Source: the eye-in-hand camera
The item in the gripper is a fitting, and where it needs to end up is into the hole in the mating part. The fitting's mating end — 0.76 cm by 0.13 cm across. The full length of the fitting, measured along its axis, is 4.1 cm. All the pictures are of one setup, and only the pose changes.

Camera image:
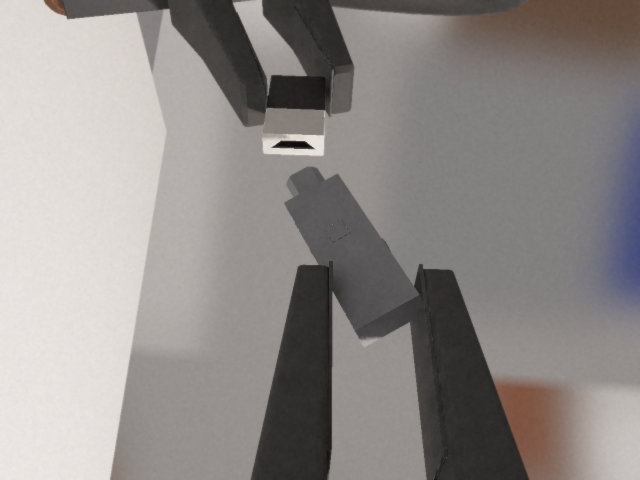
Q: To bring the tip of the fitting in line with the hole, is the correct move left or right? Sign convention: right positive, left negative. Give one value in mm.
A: -1.8
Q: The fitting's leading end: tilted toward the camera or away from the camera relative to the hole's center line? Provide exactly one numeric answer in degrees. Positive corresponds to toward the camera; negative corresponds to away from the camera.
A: 0
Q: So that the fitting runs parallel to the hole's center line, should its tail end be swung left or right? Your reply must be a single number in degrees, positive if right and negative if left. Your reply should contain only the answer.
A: -25
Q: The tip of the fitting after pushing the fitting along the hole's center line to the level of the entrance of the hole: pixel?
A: (300, 153)
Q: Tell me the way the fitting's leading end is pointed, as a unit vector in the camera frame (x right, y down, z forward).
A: [-0.40, -0.69, 0.60]

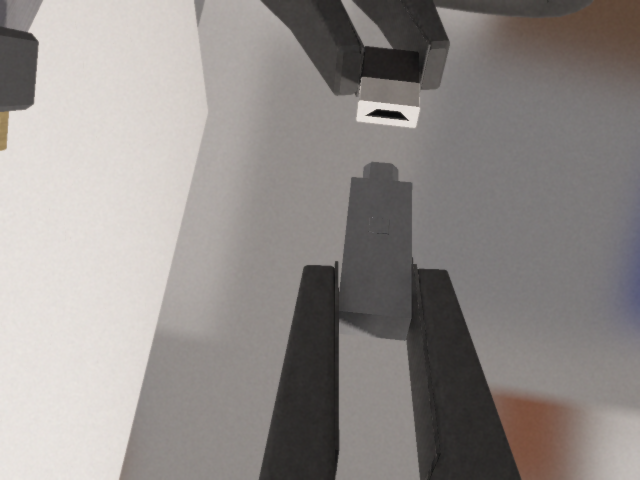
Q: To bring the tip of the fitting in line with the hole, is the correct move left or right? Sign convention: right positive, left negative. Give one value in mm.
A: 0.8
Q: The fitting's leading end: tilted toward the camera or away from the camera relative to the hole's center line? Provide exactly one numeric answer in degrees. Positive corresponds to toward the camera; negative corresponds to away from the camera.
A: 3
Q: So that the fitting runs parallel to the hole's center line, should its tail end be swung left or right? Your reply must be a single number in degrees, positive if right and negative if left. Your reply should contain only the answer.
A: 0
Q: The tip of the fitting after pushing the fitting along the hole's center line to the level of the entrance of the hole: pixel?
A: (383, 137)
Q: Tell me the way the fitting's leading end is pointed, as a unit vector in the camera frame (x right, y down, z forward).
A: [0.11, -0.75, 0.65]

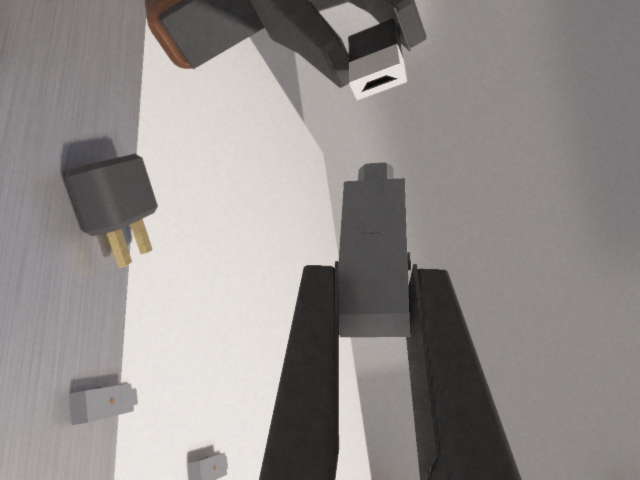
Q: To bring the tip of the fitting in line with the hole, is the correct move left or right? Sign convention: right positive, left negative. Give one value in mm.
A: 2.1
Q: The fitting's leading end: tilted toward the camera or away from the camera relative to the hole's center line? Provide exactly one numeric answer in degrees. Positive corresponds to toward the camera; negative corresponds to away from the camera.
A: 2
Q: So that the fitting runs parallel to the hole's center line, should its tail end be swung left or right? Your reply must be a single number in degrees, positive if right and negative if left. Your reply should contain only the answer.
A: 3
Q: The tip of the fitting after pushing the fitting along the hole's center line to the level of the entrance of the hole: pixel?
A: (370, 91)
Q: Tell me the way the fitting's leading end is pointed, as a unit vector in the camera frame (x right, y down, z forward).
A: [0.07, -0.75, 0.66]

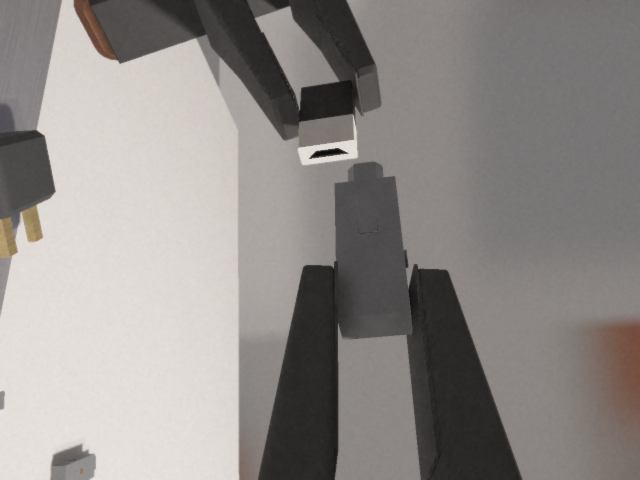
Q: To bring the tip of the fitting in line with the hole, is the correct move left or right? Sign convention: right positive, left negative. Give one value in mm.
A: -8.2
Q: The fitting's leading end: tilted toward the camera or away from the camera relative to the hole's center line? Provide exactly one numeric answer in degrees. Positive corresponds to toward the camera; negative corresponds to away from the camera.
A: 0
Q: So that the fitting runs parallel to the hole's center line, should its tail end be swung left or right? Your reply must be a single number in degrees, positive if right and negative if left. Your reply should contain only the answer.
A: 0
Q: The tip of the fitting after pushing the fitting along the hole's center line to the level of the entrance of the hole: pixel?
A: (363, 136)
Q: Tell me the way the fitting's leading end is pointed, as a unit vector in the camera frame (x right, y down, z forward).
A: [0.01, -0.75, 0.66]

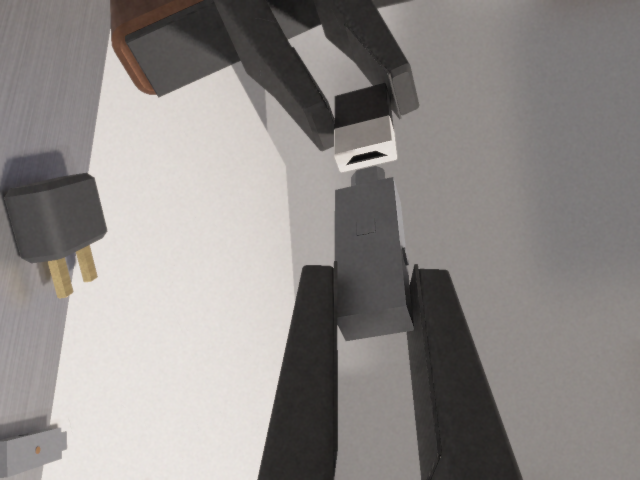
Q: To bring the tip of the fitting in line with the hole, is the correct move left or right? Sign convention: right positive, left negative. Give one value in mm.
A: -0.1
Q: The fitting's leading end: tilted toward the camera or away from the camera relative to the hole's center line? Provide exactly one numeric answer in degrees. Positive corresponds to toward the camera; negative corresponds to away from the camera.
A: 0
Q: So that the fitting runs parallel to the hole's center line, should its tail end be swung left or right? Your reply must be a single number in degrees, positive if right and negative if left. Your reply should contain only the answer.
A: 0
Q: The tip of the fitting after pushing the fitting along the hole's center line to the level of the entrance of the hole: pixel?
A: (366, 157)
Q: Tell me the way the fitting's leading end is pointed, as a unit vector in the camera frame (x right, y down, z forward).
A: [0.02, -0.72, 0.69]

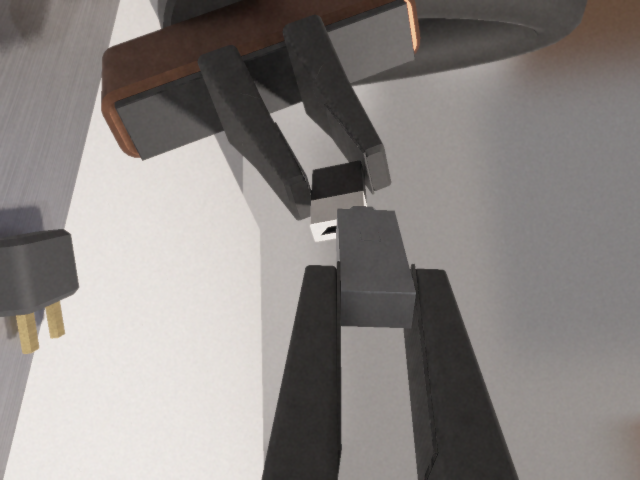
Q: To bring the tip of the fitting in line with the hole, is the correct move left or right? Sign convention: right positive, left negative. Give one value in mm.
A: -5.6
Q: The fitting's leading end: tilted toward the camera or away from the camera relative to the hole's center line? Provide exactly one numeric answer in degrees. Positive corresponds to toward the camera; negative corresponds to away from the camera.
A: -12
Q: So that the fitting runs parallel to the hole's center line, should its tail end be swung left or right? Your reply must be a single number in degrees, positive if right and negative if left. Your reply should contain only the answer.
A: -1
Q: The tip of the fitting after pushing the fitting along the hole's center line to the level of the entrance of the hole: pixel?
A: (362, 207)
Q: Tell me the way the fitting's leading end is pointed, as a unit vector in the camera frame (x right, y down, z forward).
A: [0.01, -0.46, 0.89]

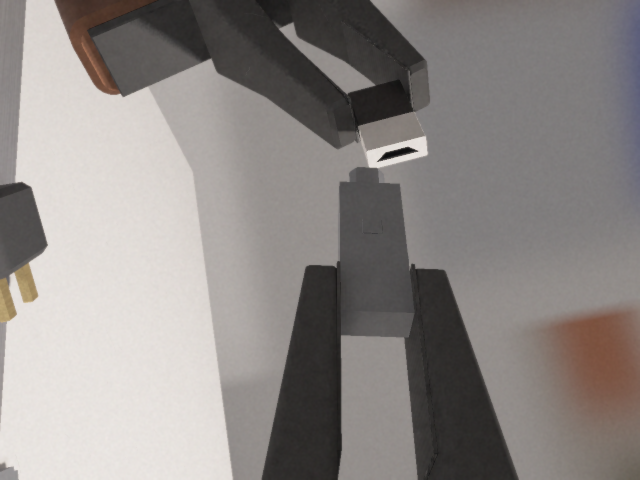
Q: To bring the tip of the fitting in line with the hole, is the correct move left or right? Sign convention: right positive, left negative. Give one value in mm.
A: 7.5
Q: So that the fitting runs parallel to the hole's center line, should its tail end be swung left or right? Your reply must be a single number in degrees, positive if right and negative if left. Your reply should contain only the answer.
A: 9
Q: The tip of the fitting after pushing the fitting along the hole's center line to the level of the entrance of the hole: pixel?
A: (364, 160)
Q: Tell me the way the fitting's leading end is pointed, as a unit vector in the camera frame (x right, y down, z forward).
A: [0.02, -0.72, 0.69]

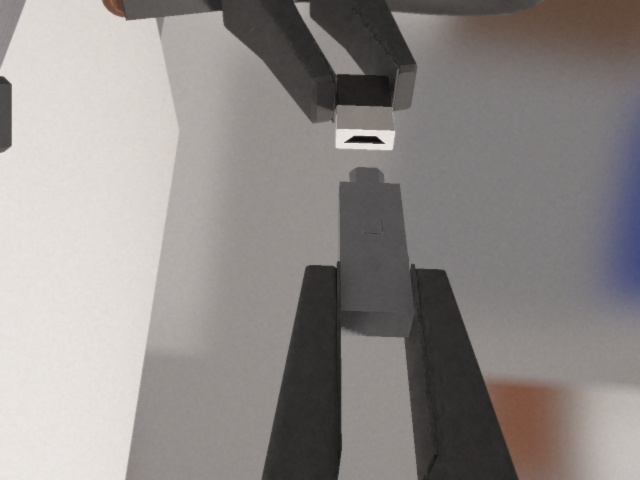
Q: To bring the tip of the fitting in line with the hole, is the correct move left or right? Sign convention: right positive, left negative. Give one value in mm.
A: 0.0
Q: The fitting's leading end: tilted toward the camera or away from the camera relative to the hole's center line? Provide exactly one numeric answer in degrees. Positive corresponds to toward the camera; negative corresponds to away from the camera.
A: 0
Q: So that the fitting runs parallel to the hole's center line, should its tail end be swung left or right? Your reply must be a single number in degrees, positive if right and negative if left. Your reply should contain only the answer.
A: 0
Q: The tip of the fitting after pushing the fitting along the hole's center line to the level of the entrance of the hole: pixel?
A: (365, 139)
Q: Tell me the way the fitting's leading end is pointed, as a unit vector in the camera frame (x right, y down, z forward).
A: [0.02, -0.72, 0.69]
